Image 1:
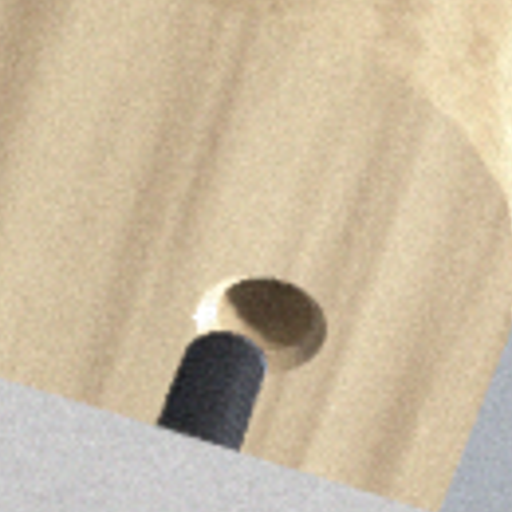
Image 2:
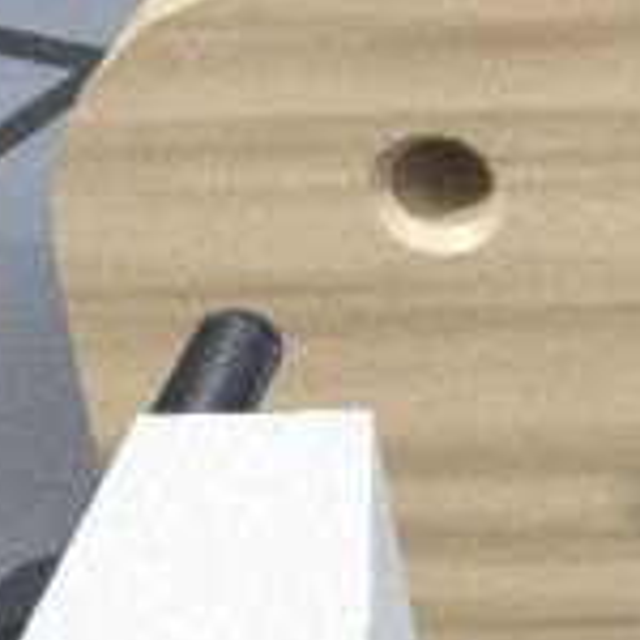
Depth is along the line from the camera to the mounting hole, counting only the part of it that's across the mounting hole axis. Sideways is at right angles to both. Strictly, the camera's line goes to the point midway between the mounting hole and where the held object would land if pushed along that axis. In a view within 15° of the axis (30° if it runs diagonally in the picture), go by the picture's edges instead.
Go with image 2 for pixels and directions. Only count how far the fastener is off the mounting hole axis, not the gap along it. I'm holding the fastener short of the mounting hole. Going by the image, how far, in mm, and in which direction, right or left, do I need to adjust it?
3.6 mm, right
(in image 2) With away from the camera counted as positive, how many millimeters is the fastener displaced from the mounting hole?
3.0 mm
